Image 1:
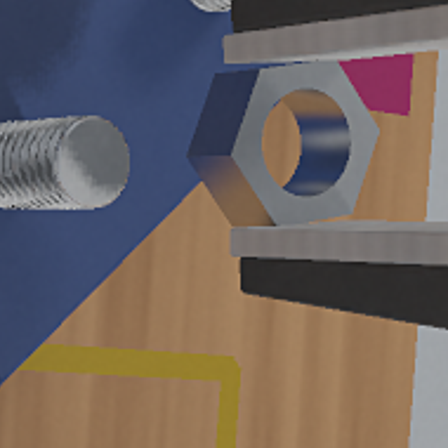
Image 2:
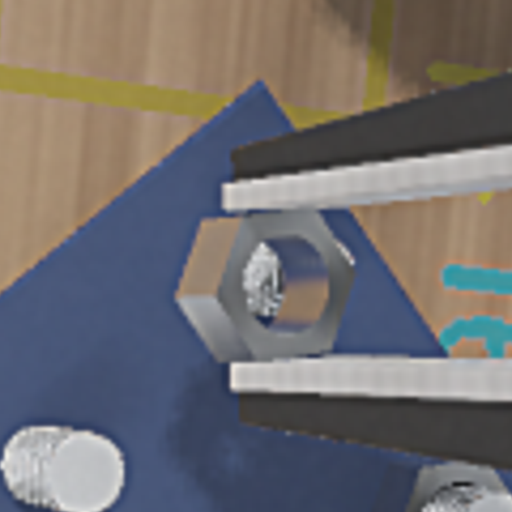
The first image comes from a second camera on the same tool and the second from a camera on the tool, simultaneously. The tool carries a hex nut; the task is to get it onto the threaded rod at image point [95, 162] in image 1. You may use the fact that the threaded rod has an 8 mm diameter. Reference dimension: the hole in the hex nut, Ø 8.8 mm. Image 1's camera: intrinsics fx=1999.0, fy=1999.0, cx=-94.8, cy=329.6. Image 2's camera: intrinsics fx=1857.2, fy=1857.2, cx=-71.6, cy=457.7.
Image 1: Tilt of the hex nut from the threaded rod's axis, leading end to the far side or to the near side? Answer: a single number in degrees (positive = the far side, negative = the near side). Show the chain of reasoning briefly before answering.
If it were straight, the hex nut would be seen about 42° from end-on
It's seen about 35° from end-on
Its rear end leans 42 - 35 = 7° to the near side, so its leading end points to the far side
=> +7
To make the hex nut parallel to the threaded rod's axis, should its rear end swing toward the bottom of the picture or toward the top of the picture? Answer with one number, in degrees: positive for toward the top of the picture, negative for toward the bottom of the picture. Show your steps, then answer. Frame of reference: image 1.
Leading end at (258, 144)
10 mm back along its center line: (331, 141)
If it were straight, that would be at (343, 140)
The difference has a component of 0.4 px toward the bottom of the picture
At about 12.6 px/mm, that's 0.4 / 12.6 = 0.0 mm
Its rear end leans asin(0.0 / 10) = 0° that way
=> 0
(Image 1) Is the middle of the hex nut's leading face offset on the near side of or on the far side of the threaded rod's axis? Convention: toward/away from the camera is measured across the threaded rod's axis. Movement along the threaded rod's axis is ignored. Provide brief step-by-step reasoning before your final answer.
Image 1: leading end at (258, 144), threaded rod at (95, 162)
Image 2: leading end at (243, 286), threaded rod at (319, 274)
Let g be the gap along the axis, d the offset away from image 1's camera, and s the offset downward in image 1
s ≈ -0.9 mm
In image 1 it looks 13.6 mm out along the axis: 0.61 g + 0.79 d = 13.6
In image 2 it looks -6.7 mm out along the axis: 0.47 g - 0.88 d + 0.01 s = -6.7
Solving: g = 7.4 mm, d = 11.5 mm
=> Far side
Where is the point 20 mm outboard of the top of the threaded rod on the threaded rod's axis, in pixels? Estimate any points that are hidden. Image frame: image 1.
(256, 155)
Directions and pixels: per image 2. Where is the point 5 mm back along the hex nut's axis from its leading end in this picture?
(275, 285)
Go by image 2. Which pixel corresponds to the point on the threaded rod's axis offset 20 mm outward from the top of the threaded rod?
(432, 268)
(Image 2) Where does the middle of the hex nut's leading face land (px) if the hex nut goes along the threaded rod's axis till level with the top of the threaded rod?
(208, 288)
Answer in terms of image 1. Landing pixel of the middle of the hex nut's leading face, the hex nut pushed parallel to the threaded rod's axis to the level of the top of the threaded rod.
(200, 147)
